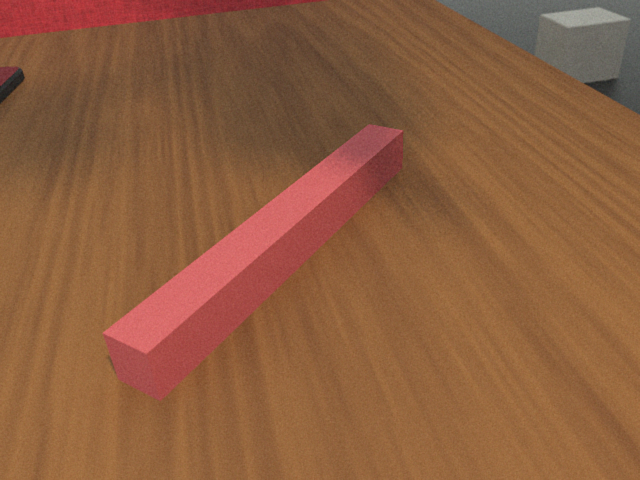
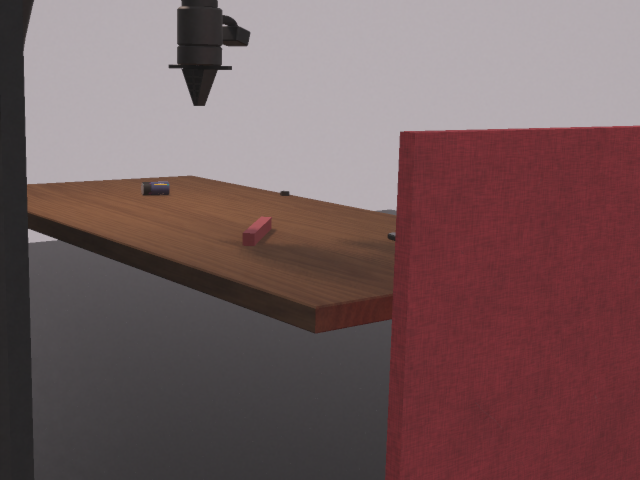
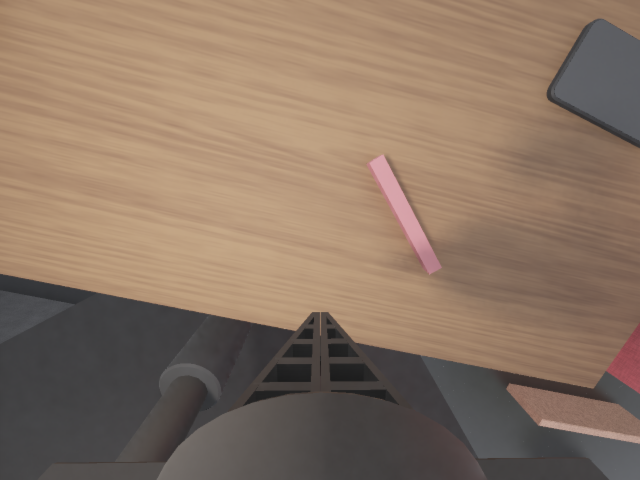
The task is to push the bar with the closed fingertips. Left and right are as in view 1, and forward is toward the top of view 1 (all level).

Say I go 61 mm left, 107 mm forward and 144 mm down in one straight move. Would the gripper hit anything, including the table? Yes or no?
No
